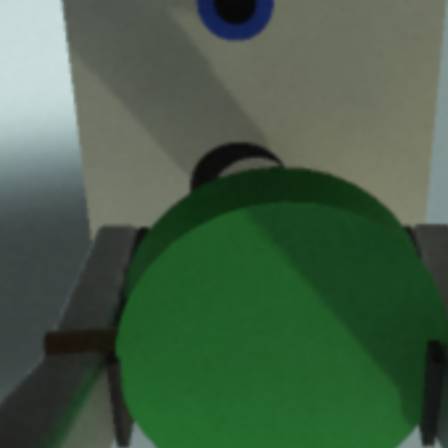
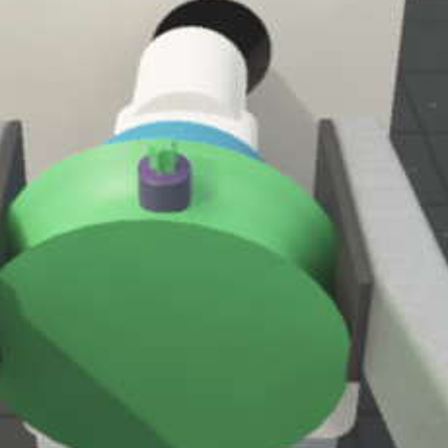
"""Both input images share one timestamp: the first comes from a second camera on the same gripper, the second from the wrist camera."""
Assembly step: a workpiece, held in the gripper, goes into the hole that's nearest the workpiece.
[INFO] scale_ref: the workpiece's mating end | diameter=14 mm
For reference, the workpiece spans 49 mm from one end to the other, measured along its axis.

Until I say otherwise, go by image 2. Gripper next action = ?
Tilt the workpiece's tail end 5° right and 7° closer to the camera, pivoting on its tip. Shift the workpiece 2.5 mm right. Then push it straight in.
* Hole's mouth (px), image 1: [240, 188]
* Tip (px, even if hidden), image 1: [255, 199]
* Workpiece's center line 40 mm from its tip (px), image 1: [277, 319]
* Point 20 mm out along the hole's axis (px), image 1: [236, 252]
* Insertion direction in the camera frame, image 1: [0.01, -0.53, 0.85]
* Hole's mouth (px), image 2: [210, 53]
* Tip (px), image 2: [193, 70]
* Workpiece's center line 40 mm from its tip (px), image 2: [168, 291]
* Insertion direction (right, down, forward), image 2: [0.01, -0.53, 0.85]
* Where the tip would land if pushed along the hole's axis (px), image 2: [192, 55]
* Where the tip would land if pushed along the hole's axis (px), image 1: [255, 186]

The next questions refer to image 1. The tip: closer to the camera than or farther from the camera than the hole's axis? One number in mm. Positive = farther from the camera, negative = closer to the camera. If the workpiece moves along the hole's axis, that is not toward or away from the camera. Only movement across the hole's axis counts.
-0.5

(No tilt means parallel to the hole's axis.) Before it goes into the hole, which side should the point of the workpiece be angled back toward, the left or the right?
It should be angled back toward the right.

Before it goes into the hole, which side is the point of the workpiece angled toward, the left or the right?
It's angled toward the left.
